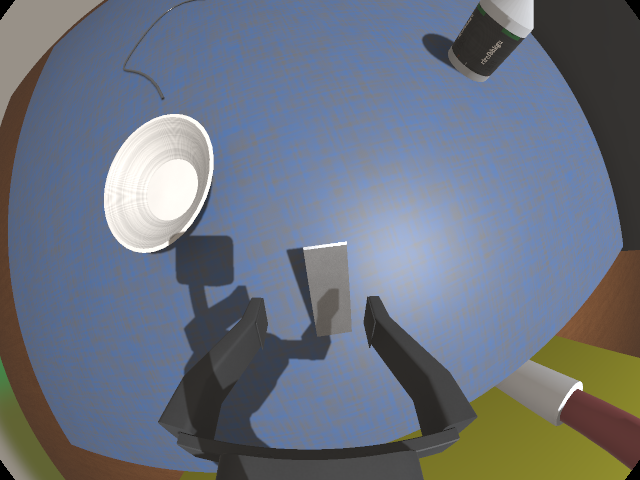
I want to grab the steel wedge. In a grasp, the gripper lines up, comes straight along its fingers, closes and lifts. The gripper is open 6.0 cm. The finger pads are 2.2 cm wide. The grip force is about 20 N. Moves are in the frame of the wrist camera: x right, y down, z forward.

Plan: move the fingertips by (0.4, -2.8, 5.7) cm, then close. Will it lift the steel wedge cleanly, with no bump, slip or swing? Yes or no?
Yes

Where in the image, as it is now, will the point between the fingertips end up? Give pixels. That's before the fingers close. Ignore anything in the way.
(321, 258)

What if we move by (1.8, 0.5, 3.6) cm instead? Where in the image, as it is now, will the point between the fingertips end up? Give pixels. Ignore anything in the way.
(340, 303)

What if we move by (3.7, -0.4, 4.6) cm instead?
(363, 288)

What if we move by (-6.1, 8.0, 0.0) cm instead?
(233, 407)
